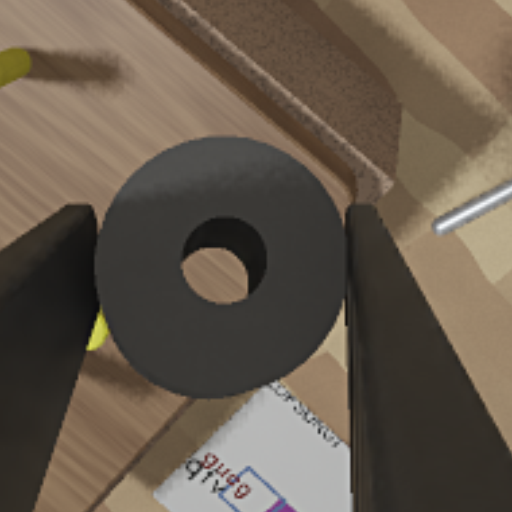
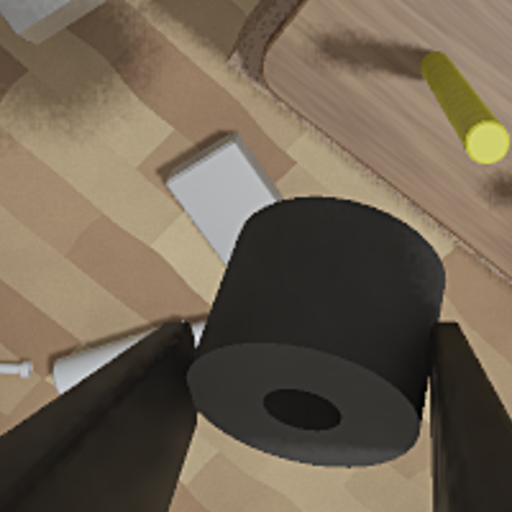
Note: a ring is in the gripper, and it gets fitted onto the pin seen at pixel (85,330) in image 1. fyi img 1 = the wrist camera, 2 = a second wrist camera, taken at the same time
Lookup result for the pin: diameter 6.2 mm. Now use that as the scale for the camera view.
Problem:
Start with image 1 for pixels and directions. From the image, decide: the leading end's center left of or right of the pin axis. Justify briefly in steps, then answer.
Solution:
Leading end at (212, 284), pin at (85, 330)
Gap along the axis ≈ 11.4 mm
Pushed straight on, it lands at (229, 250)
Its miss has a component of 146.7 px right
Scale that way ≈ 7.0 px/mm
Offset = 146.7 / 7.0 = 21.0 mm
Answer: right

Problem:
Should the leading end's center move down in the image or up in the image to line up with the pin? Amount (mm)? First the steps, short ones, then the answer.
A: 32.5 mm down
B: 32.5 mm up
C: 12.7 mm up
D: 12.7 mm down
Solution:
Leading end at (212, 284), pin at (85, 330)
Gap along the axis ≈ 11.4 mm
Pushed straight on, it lands at (229, 250)
Its miss has a component of 86.1 px up in the image
Scale that way ≈ 6.78 px/mm
Offset = 86.1 / 6.78 = 12.7 mm
Answer: D

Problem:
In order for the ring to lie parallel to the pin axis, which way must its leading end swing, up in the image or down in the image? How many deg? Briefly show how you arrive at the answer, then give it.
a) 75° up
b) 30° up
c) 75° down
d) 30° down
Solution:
Leading end at (212, 284)
20 mm back along its center line: (224, 260)
If it were straight, that would be at (173, 359)
The difference has a component of 87.4 px up in the image
At about 8.75 px/mm, that's 87.4 / 8.75 = 10.0 mm
Its tail end leans asin(10.0 / 20) = 30° that way, so its leading end points down in the image
Answer: b

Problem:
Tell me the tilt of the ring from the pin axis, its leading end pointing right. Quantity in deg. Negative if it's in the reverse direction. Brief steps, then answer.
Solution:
Leading end at (212, 284)
20 mm back along its center line: (224, 260)
If it were straight, that would be at (173, 359)
The difference has a component of 45.5 px right
At about 9.1 px/mm, that's 45.5 / 9.1 = 5.0 mm
Its tail end leans asin(5.0 / 20) = 14° that way, so its leading end points left
Answer: -14

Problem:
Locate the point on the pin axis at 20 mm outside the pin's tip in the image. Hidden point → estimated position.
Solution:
(30, 404)

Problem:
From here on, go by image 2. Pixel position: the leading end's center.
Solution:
(341, 265)

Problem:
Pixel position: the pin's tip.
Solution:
(487, 143)

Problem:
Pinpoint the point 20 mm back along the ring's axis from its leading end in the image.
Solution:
(304, 403)

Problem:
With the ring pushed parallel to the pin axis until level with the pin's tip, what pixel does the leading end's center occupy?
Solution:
(338, 234)
